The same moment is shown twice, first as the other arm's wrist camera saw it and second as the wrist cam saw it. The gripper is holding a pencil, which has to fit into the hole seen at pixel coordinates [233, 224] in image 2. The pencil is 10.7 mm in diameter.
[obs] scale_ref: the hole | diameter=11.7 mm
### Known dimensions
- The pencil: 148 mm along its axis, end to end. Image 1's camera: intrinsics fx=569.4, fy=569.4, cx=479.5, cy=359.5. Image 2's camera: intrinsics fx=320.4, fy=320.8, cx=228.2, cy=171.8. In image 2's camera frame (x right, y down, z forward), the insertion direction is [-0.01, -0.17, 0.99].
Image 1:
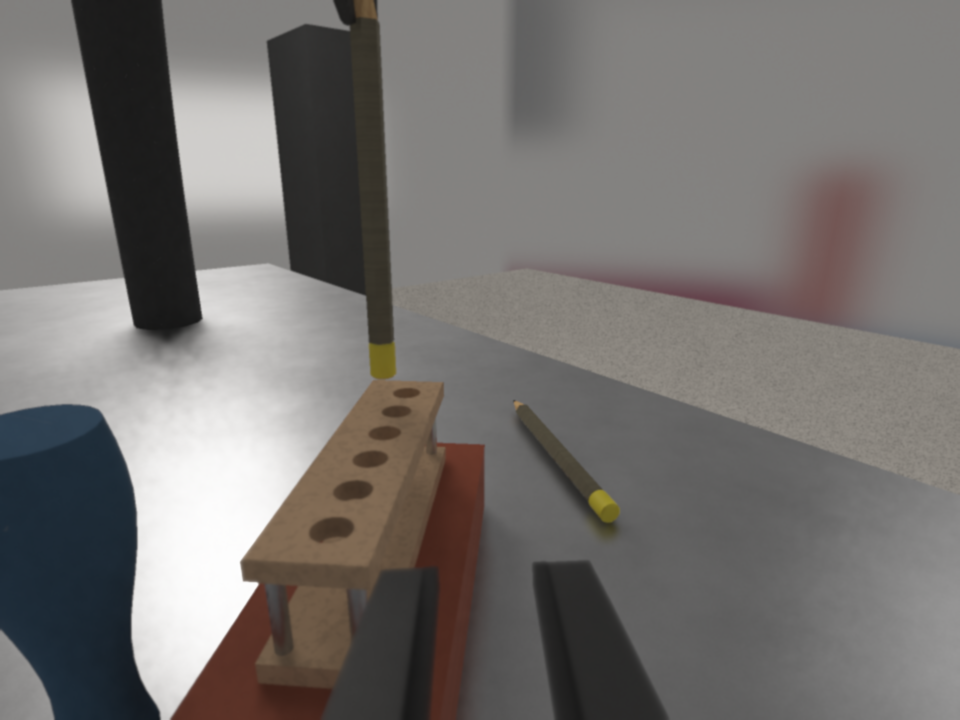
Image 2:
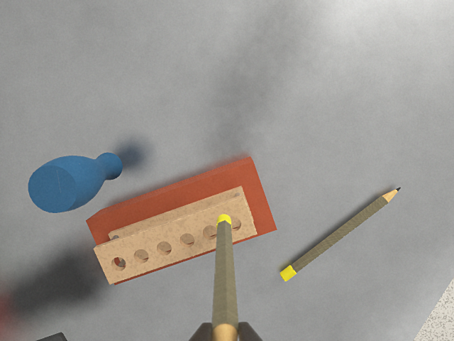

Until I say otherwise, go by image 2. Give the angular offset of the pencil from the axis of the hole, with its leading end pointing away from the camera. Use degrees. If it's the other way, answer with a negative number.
0.3
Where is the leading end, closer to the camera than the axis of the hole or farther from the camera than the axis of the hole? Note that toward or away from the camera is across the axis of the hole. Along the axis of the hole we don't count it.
Closer
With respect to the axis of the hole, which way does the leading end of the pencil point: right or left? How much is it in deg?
Left, 0.7°
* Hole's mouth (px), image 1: (406, 392)
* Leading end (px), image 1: (383, 375)
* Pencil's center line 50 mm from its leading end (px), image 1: (377, 253)
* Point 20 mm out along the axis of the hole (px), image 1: (404, 348)
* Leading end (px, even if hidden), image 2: (223, 220)
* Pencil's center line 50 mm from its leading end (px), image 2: (224, 246)
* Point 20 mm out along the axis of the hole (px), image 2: (234, 233)
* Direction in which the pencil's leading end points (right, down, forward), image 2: [-0.02, -0.16, 0.99]
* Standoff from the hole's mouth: 9.3 mm
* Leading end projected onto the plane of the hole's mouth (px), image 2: (224, 216)
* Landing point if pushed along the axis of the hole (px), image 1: (384, 396)
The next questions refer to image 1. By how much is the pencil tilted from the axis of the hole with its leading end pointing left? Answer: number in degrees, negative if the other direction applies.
0.1
